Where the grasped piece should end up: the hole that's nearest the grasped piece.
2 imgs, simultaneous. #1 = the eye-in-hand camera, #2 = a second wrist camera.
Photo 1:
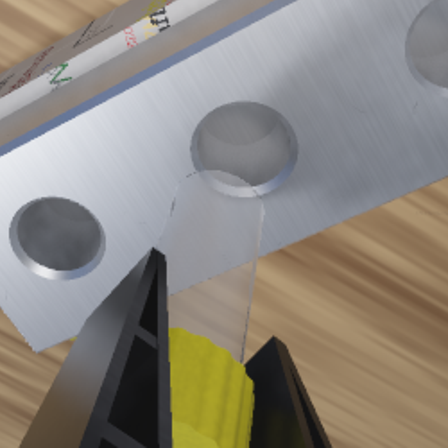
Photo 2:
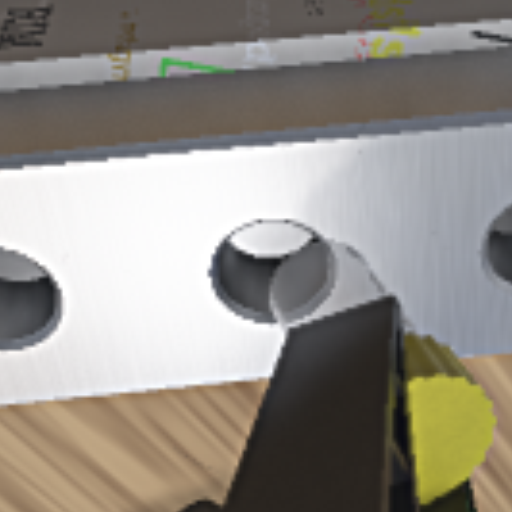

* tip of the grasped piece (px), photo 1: (219, 201)
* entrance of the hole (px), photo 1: (243, 150)
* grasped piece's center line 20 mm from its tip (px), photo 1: (197, 294)
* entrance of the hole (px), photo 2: (273, 273)
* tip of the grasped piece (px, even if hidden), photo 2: (318, 286)
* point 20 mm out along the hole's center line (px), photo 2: (277, 347)
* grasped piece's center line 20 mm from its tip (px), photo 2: (360, 351)
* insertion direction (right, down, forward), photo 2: [-0.11, -0.64, 0.76]
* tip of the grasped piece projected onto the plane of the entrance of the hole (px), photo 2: (314, 255)
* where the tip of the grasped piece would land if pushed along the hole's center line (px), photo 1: (218, 175)
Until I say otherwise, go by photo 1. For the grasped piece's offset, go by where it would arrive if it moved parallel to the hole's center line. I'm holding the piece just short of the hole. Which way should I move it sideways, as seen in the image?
Right.
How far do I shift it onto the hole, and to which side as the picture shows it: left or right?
5.3 mm to the right
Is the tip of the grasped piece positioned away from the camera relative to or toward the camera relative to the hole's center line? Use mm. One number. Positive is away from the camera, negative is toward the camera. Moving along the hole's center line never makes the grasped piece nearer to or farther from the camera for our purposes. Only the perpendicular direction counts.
+5.6
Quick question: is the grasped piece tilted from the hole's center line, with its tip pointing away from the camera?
no
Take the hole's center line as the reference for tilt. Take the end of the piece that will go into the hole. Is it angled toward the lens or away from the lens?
Toward the lens
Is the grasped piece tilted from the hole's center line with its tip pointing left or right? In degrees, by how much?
11 degrees right
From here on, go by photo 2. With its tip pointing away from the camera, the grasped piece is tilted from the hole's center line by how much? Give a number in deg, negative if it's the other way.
+5
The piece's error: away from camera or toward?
Toward the camera.
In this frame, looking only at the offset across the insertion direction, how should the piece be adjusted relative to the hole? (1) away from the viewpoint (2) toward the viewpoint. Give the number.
1
